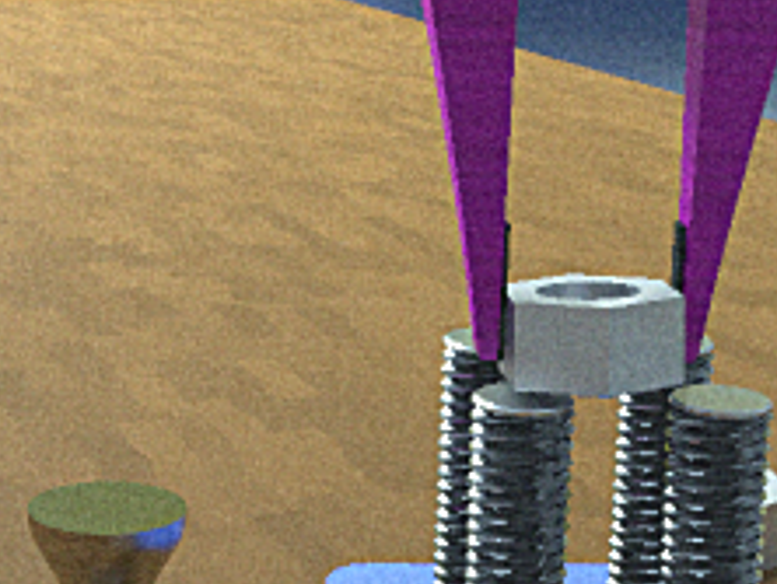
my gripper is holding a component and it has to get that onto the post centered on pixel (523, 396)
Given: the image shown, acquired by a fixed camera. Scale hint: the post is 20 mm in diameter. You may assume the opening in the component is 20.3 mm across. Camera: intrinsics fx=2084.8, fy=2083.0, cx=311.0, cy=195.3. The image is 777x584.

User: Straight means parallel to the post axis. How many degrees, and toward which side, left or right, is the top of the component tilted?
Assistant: 3 degrees, left
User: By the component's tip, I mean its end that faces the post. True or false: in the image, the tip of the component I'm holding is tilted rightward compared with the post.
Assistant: True
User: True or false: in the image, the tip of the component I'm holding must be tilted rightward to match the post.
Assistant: False
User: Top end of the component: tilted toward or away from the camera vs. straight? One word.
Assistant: away
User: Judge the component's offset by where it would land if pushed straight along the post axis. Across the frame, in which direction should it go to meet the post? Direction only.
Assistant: left
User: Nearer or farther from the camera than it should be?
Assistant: farther
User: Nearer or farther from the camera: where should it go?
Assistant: nearer
